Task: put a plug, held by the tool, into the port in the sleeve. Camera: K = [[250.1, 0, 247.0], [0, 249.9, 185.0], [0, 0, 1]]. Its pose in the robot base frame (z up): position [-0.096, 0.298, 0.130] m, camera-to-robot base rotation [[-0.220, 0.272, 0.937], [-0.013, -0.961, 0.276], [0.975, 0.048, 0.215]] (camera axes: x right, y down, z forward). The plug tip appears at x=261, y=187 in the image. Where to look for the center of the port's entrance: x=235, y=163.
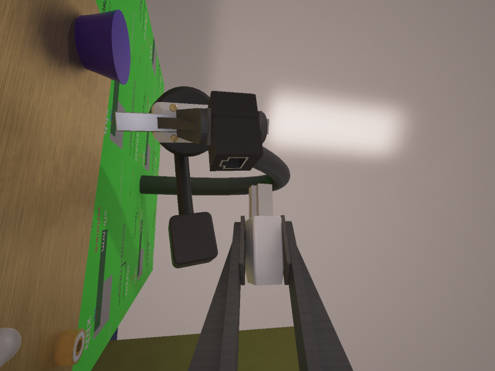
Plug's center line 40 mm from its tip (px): x=263, y=276
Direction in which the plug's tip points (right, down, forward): [-0.01, -0.96, 0.28]
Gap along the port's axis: 8.4 mm
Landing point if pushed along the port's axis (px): x=259, y=170
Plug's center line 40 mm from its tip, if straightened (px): x=272, y=276
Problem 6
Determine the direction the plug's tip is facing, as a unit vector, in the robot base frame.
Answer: [0.00, 1.00, 0.00]
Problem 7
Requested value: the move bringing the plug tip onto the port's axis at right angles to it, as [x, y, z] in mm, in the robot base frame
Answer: [-10.3, -1.3, -13.6]
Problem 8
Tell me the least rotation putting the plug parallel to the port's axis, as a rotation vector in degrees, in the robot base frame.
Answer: [-6, 0, 0]
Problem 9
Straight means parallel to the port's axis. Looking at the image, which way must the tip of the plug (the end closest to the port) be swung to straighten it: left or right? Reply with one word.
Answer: left
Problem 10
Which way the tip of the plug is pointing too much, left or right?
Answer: It points too much to the right.
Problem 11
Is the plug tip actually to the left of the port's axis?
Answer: No
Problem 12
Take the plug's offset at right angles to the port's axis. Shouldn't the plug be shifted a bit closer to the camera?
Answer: Yes
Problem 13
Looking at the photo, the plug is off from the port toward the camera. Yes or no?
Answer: No
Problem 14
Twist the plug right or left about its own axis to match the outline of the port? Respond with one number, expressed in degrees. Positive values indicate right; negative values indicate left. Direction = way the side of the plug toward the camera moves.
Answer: 1
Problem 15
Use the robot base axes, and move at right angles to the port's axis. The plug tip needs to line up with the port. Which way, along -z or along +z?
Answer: -z
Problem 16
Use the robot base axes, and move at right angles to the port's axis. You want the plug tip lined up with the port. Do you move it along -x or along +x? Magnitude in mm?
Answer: -x, 10.3 mm
